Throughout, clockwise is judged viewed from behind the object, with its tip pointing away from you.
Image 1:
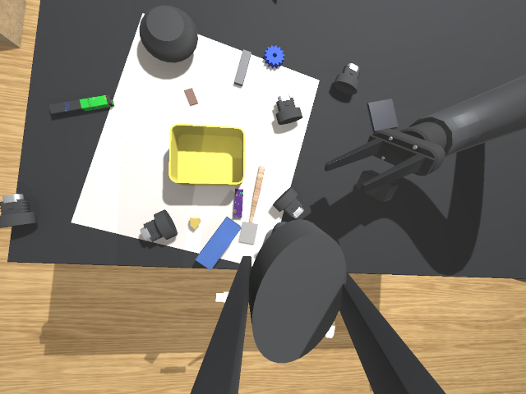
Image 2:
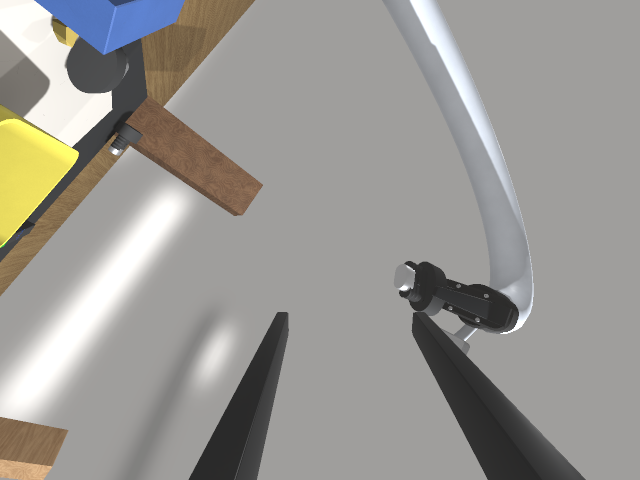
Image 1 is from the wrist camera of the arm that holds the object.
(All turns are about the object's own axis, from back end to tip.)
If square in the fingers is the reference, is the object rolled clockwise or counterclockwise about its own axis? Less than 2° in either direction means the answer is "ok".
clockwise
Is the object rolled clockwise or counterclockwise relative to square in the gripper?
clockwise
